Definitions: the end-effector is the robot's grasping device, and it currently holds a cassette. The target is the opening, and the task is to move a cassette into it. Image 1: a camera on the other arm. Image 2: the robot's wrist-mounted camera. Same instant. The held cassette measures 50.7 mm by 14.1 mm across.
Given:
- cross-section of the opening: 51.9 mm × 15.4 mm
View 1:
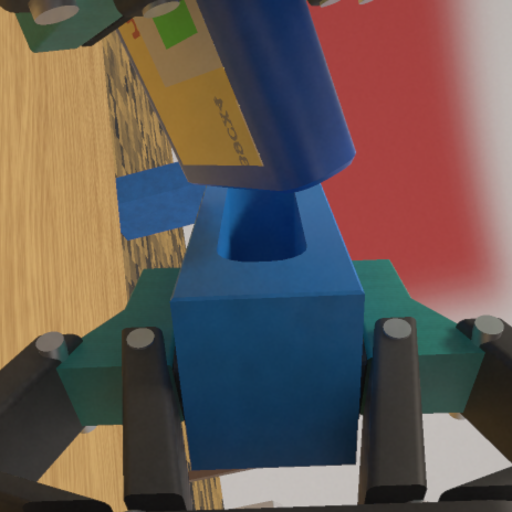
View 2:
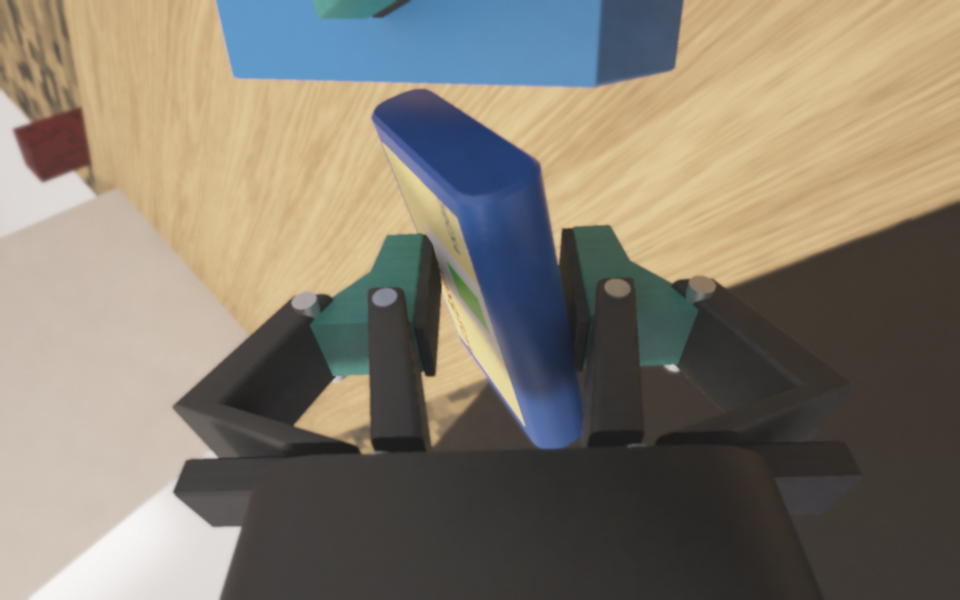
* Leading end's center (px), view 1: [259, 173]
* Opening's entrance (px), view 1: [261, 213]
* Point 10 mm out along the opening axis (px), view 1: [258, 163]
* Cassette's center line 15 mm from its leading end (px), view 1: [226, 93]
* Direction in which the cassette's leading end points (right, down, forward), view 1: [0.39, 0.81, 0.44]
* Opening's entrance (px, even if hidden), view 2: [419, 75]
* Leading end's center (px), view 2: [440, 131]
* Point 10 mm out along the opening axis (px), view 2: [423, 135]
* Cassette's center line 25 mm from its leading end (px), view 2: [475, 243]
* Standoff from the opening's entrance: 9 mm
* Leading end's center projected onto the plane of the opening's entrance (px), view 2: [437, 75]
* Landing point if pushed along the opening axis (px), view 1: [261, 219]
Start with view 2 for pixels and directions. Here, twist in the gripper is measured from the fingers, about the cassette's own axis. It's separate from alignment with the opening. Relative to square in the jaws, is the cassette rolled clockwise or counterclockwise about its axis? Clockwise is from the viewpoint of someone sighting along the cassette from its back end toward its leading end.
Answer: Clockwise
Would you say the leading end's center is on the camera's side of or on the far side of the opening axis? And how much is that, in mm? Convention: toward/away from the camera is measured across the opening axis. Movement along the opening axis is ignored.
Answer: 3 mm to the camera's side
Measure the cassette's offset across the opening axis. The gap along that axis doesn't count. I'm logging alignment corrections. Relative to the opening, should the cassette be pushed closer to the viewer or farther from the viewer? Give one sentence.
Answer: It should be pushed farther from the viewer.
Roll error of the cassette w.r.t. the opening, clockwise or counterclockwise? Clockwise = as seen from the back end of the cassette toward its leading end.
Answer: Counterclockwise
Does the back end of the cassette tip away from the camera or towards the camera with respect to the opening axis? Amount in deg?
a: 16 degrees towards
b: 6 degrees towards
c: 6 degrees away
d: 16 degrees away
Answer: d
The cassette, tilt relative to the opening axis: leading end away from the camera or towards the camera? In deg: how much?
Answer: 16 degrees towards
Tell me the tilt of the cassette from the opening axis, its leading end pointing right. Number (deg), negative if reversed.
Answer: -13
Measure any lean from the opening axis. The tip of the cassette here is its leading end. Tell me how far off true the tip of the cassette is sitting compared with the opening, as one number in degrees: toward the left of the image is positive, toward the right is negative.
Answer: 13°
